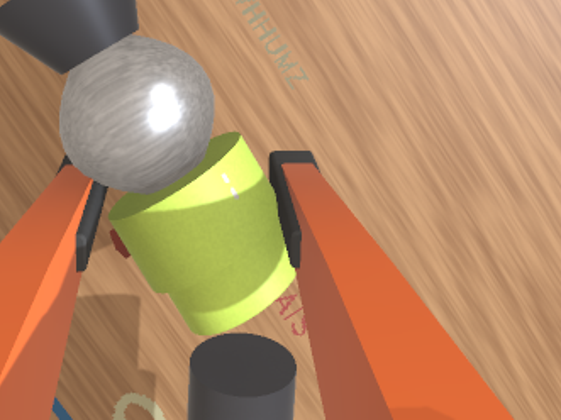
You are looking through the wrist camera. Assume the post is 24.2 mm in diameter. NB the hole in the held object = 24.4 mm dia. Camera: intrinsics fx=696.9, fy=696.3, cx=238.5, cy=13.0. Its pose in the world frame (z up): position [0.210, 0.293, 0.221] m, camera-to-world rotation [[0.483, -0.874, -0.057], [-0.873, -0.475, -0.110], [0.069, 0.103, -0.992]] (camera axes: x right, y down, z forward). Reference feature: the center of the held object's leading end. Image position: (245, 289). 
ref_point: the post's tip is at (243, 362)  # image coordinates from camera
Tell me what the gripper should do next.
Tilt the held object's rear end 34° right, pivoting on its leading end. Then push it straight on.

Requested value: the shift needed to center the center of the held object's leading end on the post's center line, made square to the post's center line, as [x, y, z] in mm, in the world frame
[0.2, -0.4, -0.3]

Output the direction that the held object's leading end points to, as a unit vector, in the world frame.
[-0.51, -0.86, 0.08]
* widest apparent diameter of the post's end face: 107 px
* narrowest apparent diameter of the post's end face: 64 px
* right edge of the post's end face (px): (296, 366)
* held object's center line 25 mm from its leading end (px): (187, 194)
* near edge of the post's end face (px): (241, 396)
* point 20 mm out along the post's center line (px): (247, 278)
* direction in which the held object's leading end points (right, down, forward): [0.51, 0.86, 0.05]
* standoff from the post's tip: 17 mm
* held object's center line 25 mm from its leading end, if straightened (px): (251, 181)
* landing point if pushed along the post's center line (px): (241, 363)
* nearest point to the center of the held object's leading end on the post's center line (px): (247, 289)
